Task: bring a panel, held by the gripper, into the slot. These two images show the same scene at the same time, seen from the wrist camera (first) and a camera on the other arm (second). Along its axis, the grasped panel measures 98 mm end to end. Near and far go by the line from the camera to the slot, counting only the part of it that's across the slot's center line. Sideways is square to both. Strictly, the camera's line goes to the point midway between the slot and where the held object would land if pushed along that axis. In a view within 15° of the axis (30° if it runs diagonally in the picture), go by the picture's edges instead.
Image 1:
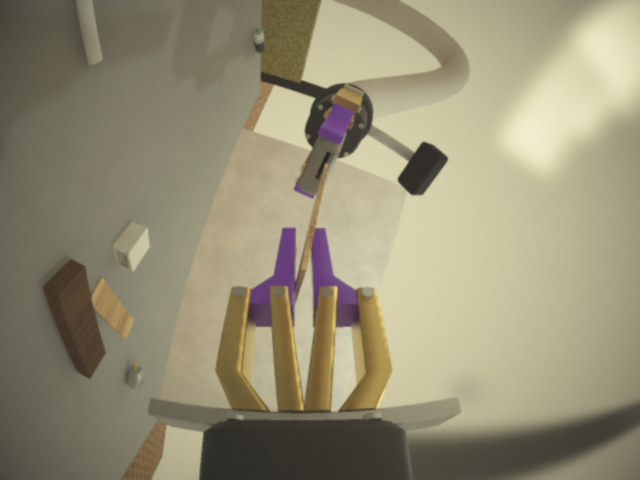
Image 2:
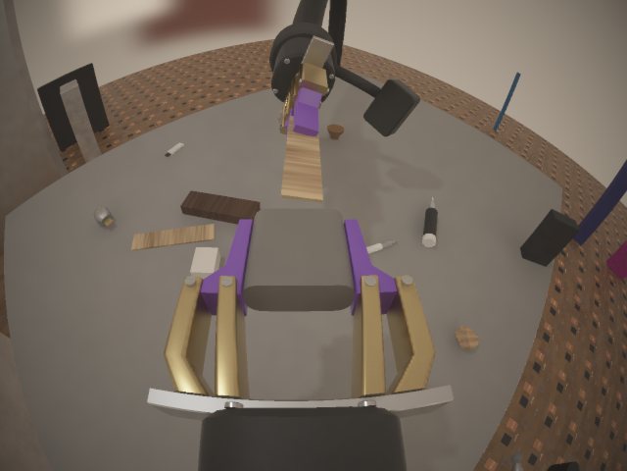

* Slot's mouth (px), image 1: (322, 166)
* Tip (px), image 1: (322, 177)
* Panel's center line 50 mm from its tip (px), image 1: (313, 220)
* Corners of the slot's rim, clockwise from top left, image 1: (326, 151), (331, 153), (318, 180), (314, 178)
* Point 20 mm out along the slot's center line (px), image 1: (316, 178)
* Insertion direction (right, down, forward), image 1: [0.18, -0.61, 0.77]
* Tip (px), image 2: (301, 198)
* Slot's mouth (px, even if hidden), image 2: (307, 216)
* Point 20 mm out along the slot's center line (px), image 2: (306, 193)
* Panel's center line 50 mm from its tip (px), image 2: (302, 149)
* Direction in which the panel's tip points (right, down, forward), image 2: [0.02, 0.75, -0.67]
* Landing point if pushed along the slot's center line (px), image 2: (302, 211)
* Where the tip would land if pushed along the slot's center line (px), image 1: (325, 171)
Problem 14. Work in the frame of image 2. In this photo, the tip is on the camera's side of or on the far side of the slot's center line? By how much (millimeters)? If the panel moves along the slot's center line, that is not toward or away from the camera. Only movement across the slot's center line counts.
Camera's side, 3.6 mm
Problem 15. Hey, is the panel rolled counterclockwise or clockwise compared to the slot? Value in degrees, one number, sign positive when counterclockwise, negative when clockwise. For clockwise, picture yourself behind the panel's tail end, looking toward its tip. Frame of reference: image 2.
8.3
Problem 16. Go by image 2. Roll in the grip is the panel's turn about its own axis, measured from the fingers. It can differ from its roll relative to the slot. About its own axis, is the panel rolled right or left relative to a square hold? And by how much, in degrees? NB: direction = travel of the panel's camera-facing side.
Left, 12.0°
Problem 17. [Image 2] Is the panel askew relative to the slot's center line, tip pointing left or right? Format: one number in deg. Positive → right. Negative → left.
-1.1
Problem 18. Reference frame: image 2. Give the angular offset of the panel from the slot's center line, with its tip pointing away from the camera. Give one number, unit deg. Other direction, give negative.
4.2
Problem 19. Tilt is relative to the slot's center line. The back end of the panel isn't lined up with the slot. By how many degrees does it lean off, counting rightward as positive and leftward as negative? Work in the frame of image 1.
+4.2°
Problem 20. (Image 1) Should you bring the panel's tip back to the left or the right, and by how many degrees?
The right, 4.2°
